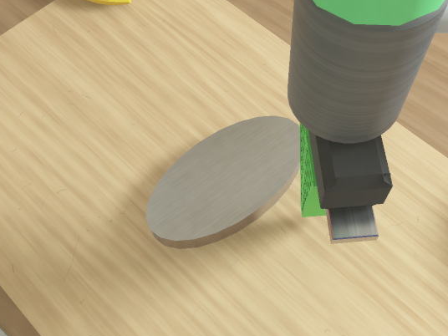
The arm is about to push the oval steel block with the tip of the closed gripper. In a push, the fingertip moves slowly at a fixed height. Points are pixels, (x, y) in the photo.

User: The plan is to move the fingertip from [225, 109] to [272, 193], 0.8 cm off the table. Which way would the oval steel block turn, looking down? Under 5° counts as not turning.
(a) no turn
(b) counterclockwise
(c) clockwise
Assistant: c
